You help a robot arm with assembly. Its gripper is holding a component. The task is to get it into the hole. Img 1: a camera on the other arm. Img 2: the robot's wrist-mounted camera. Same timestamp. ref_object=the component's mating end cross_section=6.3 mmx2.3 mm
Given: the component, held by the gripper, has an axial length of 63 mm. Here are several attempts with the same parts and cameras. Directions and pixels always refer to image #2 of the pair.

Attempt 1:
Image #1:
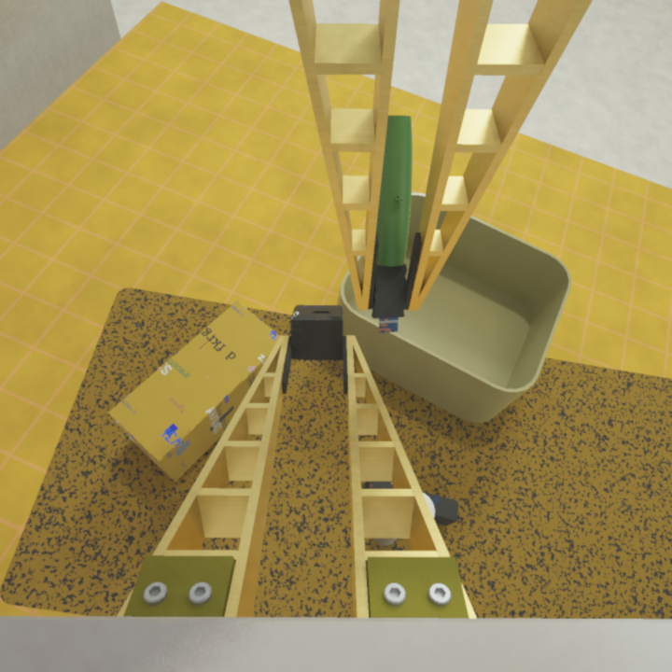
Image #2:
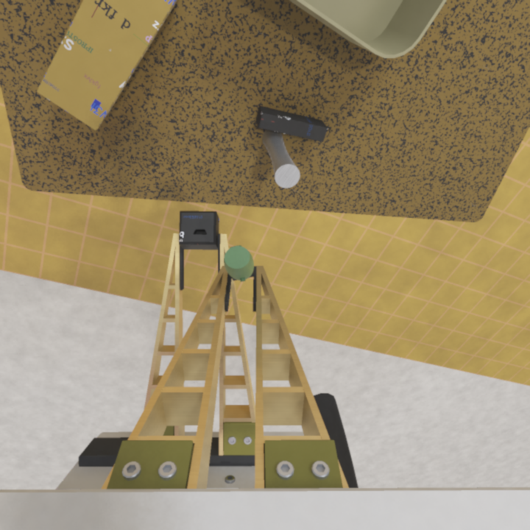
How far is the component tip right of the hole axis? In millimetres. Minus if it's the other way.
21.4

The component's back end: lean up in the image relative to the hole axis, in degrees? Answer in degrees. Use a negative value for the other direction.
0.0

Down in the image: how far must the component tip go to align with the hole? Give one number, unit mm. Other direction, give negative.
-22.1
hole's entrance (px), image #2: [200, 231]
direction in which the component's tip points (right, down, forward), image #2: [-0.02, 0.13, 0.99]
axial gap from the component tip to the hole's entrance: 0.2 mm

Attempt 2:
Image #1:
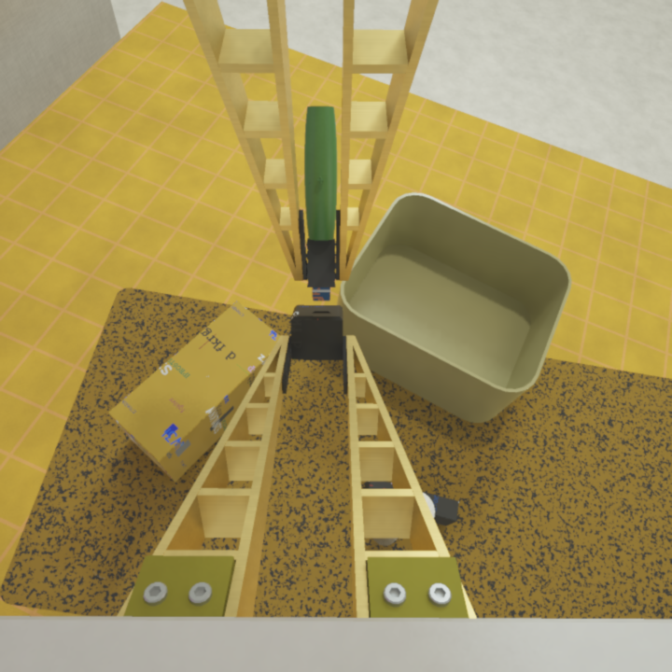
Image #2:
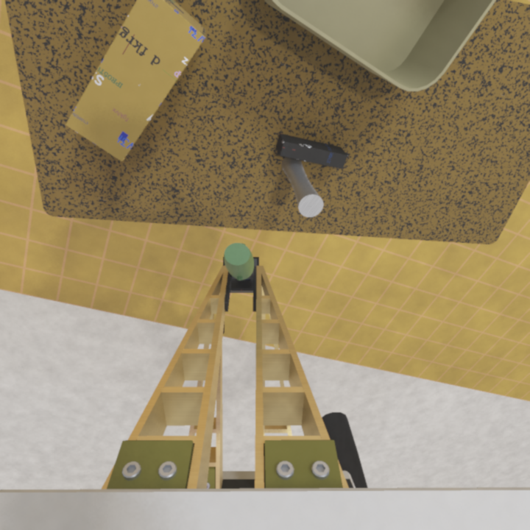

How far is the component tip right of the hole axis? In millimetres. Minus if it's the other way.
0.0

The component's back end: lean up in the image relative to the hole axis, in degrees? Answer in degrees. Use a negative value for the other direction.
0.0

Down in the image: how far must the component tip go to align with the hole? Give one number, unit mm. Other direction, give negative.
0.0
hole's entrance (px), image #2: [243, 278]
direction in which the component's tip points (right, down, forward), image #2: [-0.02, 0.15, 0.99]
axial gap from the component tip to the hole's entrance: 4.5 mm

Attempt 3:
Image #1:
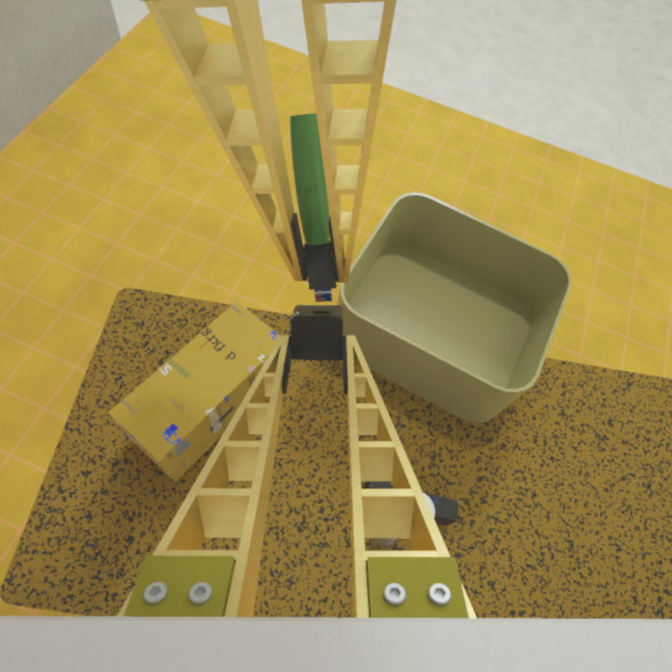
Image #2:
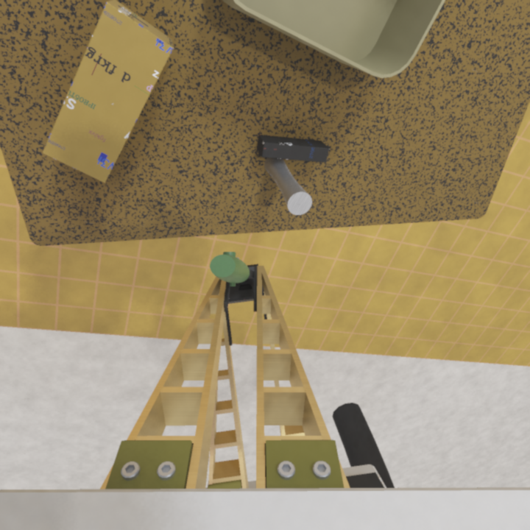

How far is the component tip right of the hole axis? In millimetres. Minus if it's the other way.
0.2

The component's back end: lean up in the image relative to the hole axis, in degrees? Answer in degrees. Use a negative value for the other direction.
-4.2

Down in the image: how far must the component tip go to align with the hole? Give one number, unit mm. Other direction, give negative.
5.2
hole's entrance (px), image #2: [245, 287]
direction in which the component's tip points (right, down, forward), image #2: [0.07, 0.08, 0.99]
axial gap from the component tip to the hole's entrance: 2.9 mm

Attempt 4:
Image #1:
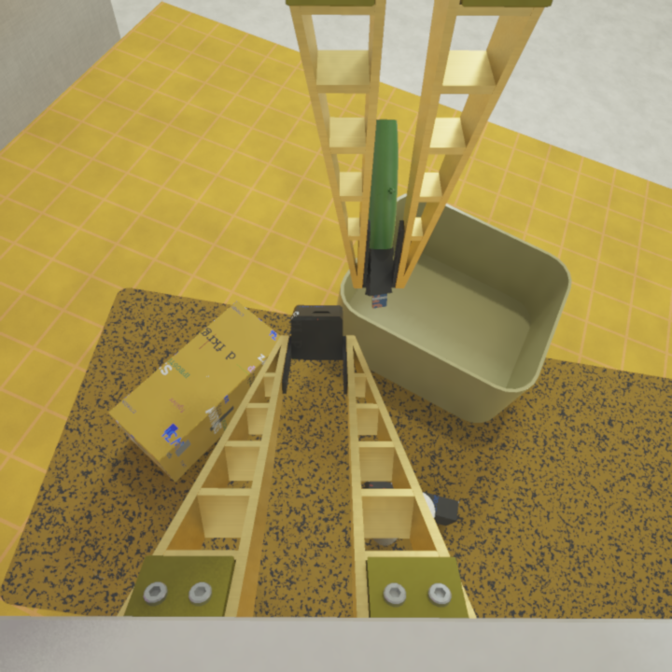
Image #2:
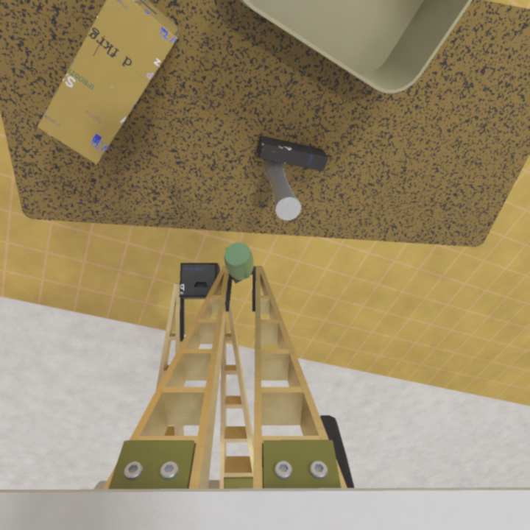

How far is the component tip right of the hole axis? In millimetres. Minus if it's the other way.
20.6

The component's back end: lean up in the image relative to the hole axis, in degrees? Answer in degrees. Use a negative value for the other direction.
0.0

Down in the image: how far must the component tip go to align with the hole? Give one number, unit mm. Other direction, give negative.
3.6
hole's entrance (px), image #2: [201, 284]
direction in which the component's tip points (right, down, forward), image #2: [-0.02, 0.15, 0.99]
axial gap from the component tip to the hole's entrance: 1.1 mm
